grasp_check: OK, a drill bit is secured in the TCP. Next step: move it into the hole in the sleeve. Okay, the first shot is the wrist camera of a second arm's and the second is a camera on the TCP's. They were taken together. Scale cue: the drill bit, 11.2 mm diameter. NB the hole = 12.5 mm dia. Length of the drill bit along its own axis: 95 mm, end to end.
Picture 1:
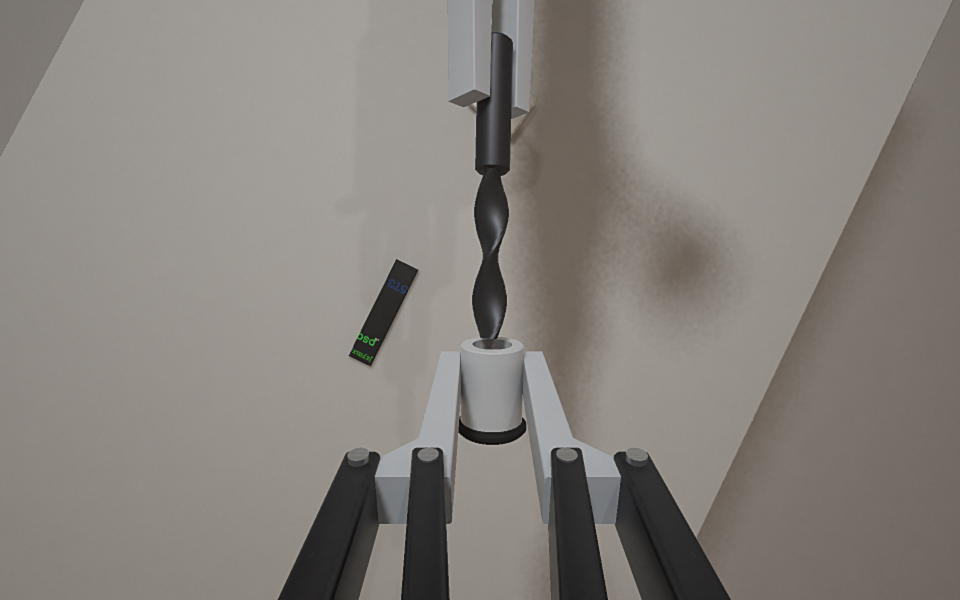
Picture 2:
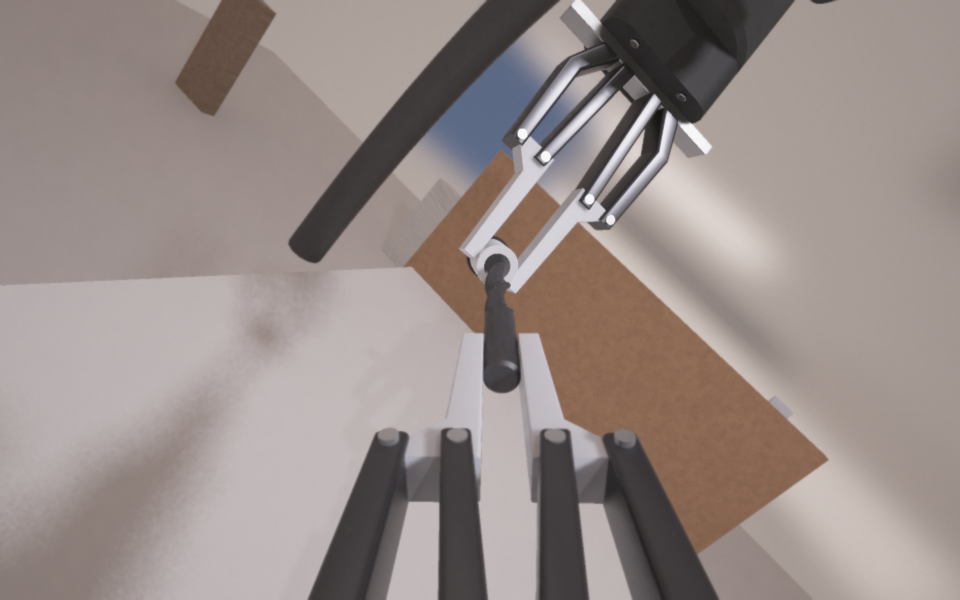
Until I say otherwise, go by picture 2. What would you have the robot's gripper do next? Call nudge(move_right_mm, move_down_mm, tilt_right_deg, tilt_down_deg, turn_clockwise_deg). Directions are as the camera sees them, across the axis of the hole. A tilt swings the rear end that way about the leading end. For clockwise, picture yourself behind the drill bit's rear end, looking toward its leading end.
nudge(0.3, -2.0, 8, -8, 0)
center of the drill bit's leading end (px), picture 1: (488, 337)
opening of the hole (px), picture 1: (492, 344)
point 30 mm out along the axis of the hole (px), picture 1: (493, 248)
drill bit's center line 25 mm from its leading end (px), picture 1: (490, 259)
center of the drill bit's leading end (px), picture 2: (497, 271)
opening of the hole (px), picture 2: (497, 266)
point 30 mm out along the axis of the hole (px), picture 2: (509, 279)
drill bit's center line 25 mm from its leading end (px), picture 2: (498, 290)
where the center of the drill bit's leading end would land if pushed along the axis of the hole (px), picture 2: (496, 270)
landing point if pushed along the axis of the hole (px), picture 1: (488, 342)

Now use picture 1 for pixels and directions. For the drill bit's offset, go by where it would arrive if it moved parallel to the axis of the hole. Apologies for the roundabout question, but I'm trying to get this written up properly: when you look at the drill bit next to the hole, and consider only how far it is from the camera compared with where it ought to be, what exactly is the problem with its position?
It's too far from the camera

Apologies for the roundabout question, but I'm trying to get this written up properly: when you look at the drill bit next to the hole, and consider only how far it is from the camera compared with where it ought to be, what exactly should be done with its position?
Move it closer to the camera
